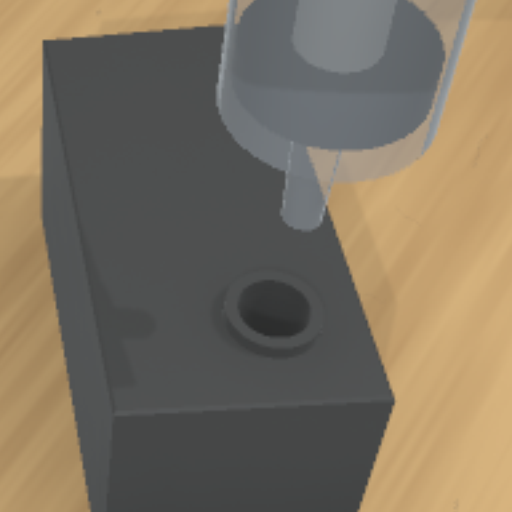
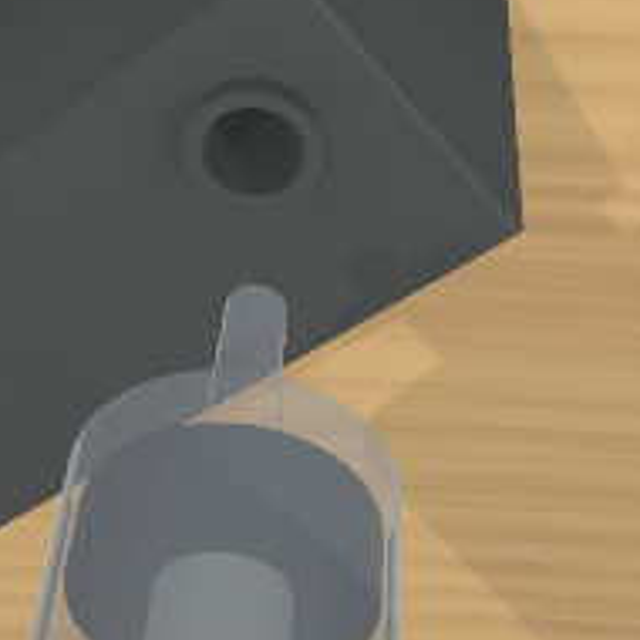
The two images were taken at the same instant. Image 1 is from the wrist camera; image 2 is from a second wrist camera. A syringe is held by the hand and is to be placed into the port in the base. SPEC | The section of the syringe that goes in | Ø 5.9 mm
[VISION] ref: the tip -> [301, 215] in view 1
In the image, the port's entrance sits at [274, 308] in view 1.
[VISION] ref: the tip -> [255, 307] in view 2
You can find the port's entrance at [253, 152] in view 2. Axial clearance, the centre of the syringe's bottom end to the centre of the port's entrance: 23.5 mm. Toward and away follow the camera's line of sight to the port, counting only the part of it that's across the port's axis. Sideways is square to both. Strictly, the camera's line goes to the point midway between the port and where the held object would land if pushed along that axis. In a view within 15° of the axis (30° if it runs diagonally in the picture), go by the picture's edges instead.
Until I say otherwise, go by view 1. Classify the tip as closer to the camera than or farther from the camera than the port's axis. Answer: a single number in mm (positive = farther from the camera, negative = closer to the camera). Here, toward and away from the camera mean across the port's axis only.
-2.4

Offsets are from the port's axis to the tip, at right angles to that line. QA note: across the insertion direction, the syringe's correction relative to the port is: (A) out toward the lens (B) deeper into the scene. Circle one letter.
B

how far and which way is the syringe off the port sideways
1.0 mm right
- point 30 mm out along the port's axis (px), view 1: [303, 165]
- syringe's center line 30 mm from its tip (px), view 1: [338, 43]
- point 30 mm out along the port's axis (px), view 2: [224, 376]
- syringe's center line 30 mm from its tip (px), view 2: [223, 596]
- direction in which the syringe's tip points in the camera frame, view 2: [0.04, -0.68, 0.73]
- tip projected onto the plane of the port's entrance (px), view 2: [274, 138]
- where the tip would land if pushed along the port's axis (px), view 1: [278, 324]
